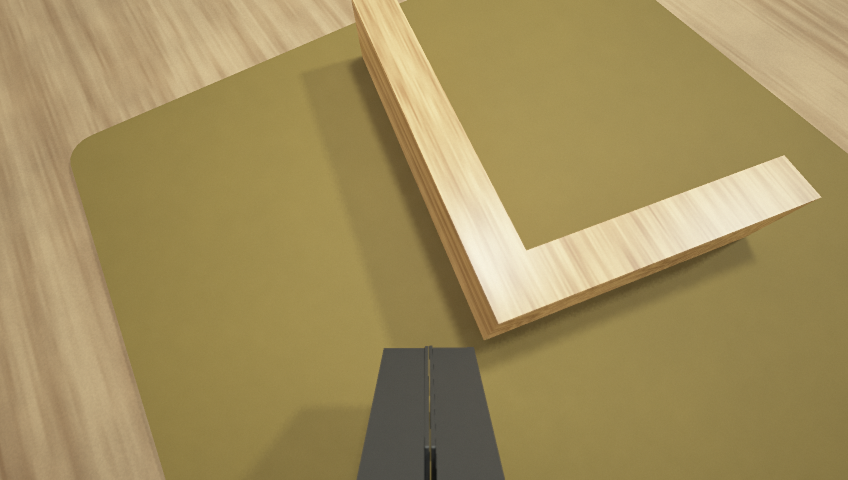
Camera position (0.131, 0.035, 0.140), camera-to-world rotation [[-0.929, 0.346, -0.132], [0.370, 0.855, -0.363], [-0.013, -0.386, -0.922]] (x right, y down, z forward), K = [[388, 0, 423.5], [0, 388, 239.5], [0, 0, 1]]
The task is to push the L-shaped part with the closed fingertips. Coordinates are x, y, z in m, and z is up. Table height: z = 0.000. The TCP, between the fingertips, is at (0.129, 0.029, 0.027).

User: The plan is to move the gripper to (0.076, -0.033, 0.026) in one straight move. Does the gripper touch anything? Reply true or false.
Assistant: true

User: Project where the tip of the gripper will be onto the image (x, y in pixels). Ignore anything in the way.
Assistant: (502, 143)

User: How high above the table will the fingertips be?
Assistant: 0.026 m

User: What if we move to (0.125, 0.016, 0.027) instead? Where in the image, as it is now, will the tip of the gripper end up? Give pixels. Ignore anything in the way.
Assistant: (424, 326)

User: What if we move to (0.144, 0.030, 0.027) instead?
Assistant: (379, 400)
